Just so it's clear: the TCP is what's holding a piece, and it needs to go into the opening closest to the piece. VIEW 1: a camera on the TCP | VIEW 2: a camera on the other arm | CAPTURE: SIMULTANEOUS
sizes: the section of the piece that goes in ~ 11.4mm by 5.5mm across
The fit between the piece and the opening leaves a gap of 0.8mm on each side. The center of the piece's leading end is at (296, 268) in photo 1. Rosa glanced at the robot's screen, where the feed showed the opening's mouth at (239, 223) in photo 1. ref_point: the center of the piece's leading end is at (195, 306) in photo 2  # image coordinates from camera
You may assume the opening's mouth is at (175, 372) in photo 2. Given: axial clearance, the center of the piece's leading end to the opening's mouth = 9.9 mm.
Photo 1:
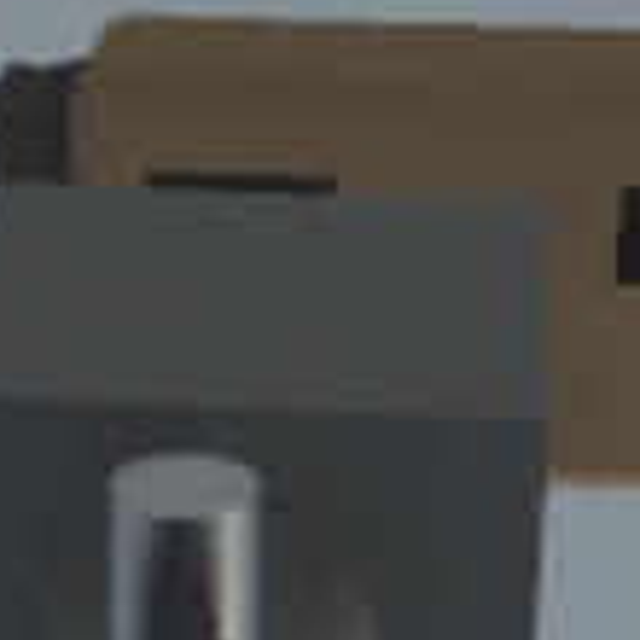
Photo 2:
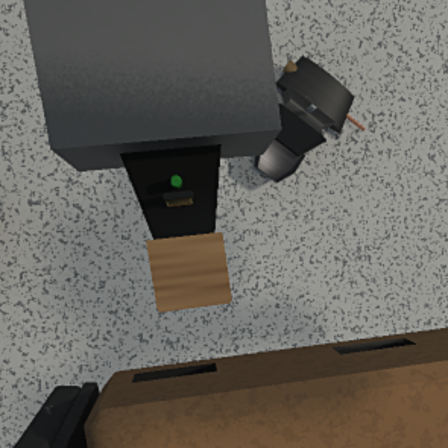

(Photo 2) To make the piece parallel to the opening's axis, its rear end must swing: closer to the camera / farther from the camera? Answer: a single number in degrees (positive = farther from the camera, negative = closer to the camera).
-2.1

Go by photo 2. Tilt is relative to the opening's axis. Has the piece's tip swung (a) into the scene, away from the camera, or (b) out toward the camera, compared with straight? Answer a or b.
b

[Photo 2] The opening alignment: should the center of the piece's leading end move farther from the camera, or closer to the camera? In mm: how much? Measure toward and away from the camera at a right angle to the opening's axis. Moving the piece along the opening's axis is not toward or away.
Closer, 1 mm

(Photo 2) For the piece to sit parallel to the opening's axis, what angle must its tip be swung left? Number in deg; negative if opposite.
0.8

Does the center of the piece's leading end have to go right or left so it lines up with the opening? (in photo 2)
Left

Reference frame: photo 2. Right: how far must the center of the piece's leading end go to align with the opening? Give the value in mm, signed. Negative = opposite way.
-5

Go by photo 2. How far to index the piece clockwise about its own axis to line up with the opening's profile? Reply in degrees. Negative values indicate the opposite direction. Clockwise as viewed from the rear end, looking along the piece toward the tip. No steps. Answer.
-0.2
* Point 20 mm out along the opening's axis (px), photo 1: (215, 331)
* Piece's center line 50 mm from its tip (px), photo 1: (222, 590)
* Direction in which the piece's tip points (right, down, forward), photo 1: [0.07, -0.46, 0.88]
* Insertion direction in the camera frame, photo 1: [0.06, -0.50, 0.87]
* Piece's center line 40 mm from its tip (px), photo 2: (153, 37)
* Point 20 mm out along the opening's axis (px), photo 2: (156, 245)
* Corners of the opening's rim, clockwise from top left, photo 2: (134, 373), (215, 362), (217, 371), (131, 383)
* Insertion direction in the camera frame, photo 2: [0.09, 0.97, 0.21]
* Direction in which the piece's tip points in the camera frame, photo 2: [0.12, 0.98, 0.18]
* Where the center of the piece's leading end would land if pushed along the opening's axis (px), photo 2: (203, 367)
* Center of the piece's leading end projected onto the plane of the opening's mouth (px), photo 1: (304, 217)

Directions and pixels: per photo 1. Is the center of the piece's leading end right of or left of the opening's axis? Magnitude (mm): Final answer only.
Right, 4 mm

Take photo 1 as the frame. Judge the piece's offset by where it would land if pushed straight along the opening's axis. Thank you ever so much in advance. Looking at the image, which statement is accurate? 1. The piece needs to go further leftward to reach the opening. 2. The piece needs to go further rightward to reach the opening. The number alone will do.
1
